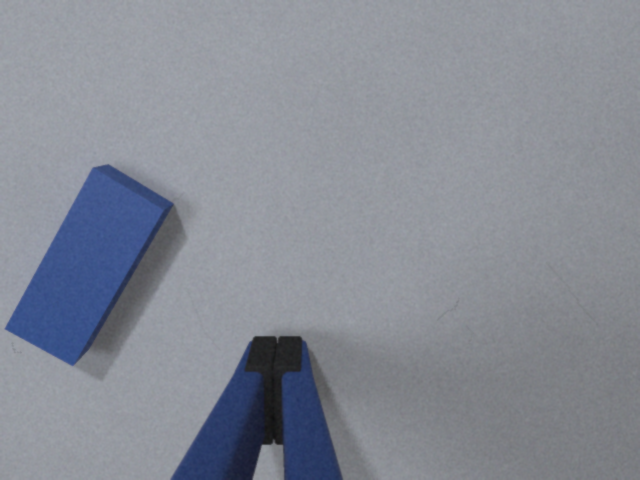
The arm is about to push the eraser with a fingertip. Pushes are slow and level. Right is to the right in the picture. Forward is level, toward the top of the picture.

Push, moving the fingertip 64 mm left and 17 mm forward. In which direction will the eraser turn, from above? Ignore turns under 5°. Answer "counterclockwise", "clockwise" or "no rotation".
clockwise
